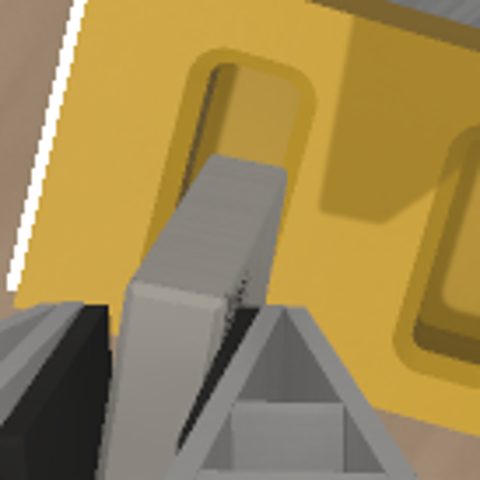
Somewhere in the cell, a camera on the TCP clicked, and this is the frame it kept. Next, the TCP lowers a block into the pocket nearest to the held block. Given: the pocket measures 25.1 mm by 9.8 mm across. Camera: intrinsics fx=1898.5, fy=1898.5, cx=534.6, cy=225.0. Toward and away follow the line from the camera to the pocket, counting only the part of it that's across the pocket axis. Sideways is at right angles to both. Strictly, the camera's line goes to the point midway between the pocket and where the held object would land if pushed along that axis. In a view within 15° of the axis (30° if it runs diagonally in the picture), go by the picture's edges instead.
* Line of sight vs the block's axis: 20.4 degrees
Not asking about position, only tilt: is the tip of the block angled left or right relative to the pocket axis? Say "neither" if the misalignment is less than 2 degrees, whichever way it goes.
neither
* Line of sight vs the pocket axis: 18.1 degrees
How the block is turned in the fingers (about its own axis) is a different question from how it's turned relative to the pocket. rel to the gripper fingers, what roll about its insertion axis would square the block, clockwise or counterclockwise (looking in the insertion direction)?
counterclockwise
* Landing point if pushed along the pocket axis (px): [272, 188]
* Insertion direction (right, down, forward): [0.00, -0.29, 0.96]
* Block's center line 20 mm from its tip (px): [192, 353]
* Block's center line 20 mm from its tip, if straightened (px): [192, 353]
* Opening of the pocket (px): [227, 186]
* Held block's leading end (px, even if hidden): [230, 275]
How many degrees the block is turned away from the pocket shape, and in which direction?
5.0° counterclockwise
